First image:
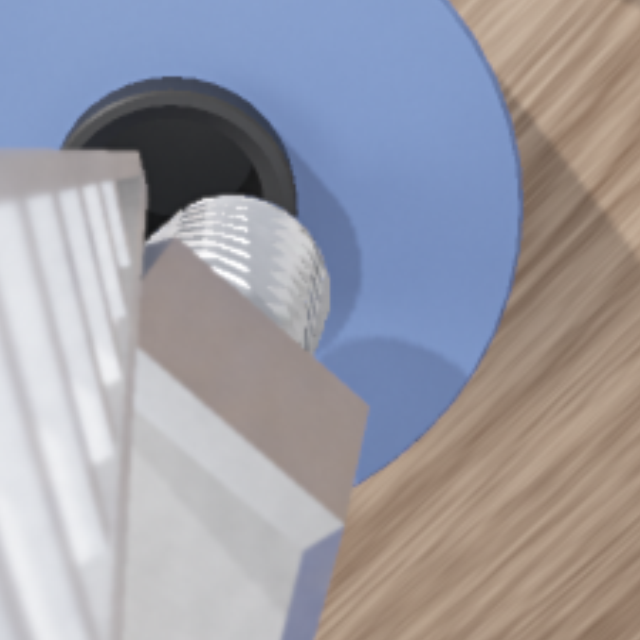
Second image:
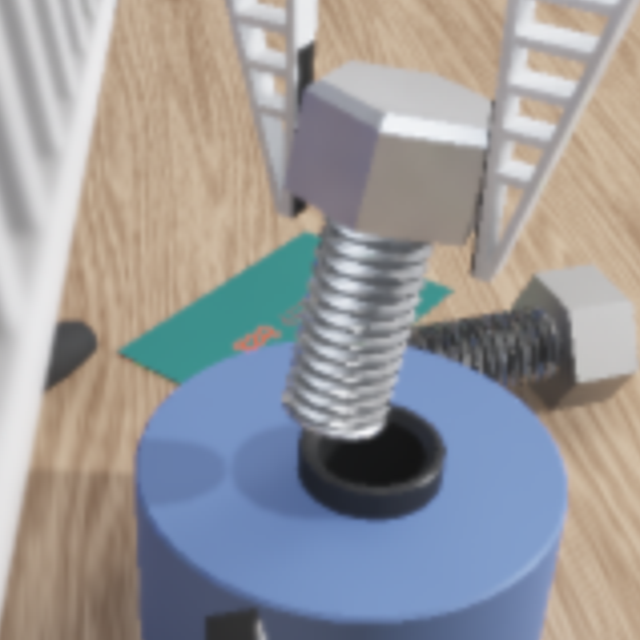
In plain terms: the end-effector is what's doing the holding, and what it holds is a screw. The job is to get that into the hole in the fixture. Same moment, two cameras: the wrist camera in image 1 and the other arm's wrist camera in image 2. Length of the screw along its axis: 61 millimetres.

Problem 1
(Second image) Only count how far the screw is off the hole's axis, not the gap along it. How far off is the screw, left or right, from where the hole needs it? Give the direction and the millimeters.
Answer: 8 mm left
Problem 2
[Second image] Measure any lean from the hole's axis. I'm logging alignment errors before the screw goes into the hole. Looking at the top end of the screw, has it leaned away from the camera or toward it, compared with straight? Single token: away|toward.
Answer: away
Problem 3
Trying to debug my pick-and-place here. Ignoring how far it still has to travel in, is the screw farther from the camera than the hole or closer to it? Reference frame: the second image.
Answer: Closer
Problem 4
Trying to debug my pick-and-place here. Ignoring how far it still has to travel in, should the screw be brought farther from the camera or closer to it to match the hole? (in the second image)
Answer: Farther
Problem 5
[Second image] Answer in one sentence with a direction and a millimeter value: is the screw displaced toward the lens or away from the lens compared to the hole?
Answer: It is displaced 3 mm toward the lens.
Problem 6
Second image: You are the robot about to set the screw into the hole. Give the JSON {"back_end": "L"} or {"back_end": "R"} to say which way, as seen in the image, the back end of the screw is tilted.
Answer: {"back_end": "R"}
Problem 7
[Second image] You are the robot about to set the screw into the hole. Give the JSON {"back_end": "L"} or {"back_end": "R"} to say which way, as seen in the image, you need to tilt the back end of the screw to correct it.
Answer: {"back_end": "L"}
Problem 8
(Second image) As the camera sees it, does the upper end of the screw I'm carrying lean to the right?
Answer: Yes
